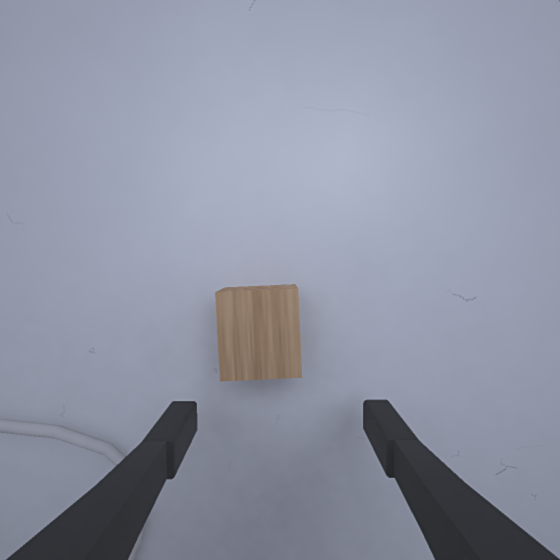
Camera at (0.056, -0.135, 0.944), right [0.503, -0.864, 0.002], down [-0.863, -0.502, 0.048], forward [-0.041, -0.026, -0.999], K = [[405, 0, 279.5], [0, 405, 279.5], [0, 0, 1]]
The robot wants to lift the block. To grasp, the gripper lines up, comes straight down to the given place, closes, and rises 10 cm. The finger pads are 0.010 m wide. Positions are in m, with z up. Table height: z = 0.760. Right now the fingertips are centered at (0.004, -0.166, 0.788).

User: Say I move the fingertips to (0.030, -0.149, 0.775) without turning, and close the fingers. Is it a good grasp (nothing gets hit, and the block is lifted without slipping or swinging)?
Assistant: Yes

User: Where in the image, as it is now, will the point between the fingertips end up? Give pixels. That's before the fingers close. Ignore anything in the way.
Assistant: (275, 331)
